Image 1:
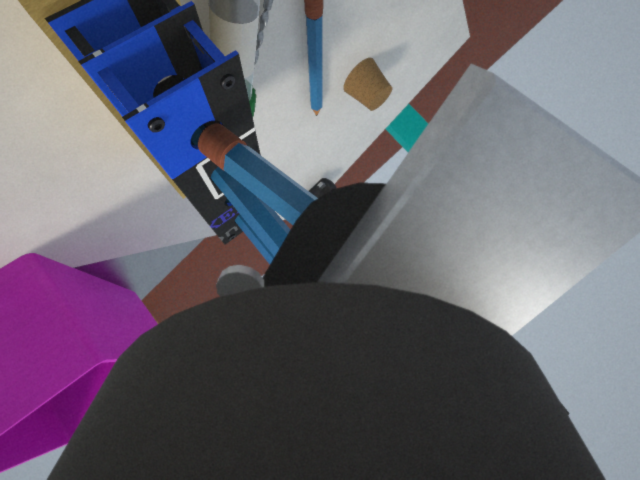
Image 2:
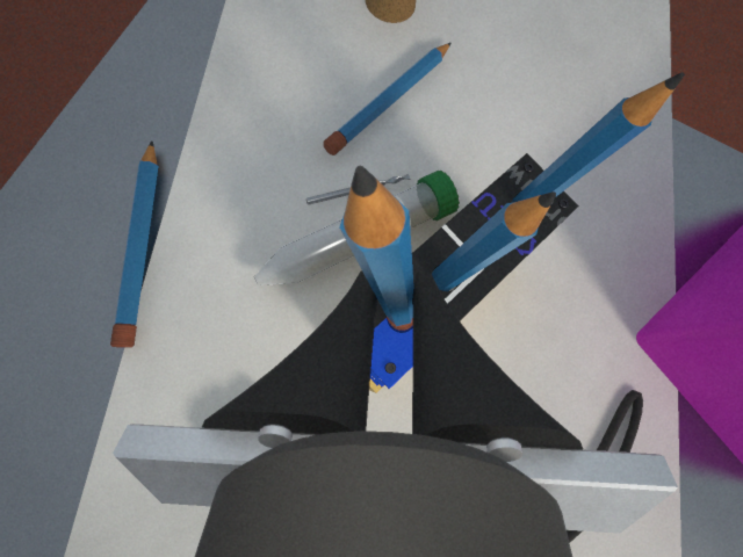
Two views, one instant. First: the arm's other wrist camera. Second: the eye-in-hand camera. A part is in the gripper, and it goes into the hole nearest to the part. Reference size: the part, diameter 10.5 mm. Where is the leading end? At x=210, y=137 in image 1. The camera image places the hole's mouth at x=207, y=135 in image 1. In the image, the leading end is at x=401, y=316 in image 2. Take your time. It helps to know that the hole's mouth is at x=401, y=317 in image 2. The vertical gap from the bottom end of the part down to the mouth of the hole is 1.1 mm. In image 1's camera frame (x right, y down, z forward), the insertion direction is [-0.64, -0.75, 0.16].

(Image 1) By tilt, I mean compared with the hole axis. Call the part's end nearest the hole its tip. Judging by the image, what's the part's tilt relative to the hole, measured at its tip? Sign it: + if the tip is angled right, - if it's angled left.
-11°
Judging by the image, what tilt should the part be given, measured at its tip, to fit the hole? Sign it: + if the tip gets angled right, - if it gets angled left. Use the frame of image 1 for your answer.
11°
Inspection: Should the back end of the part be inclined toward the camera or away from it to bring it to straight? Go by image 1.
The back end should be inclined 8° away from the camera.
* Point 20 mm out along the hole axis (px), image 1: x=247, y=183
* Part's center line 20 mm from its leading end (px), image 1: x=256, y=173
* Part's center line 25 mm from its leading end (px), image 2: x=398, y=306
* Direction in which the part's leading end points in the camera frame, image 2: [0.09, 0.23, 0.97]
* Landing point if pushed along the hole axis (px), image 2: x=401, y=317
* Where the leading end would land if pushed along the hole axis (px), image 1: x=208, y=135
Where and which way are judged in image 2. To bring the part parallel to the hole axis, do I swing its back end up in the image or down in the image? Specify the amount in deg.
1 deg down
